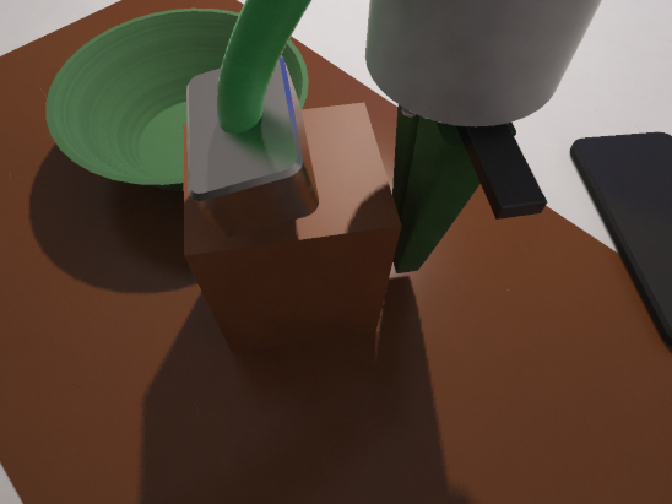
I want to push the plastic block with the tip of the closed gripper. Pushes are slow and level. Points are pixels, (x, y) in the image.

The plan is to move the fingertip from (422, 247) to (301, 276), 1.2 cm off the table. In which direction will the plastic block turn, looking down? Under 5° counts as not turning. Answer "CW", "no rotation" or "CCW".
no rotation
